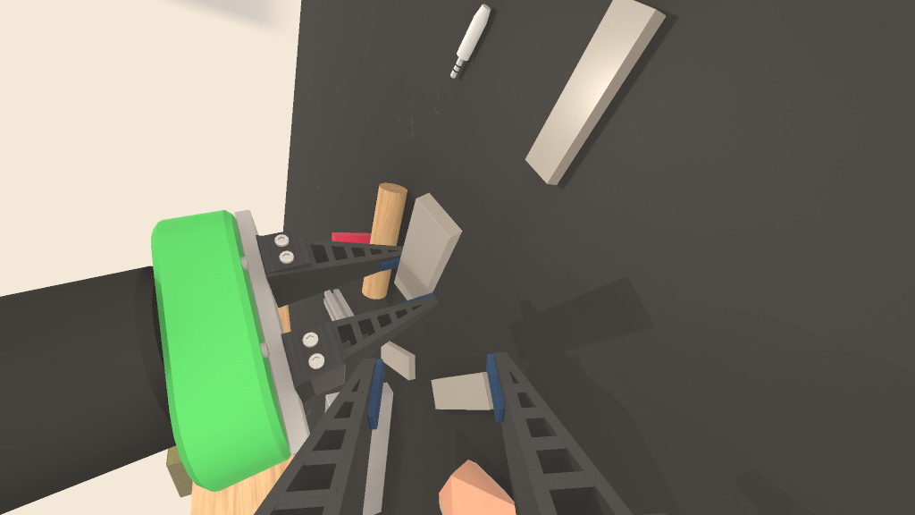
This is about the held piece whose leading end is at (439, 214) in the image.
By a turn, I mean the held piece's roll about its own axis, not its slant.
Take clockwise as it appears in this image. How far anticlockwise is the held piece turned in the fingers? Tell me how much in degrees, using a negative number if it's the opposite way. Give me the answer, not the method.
+14.2
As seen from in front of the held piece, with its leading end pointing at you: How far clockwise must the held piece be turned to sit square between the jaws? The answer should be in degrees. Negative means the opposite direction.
+14.2
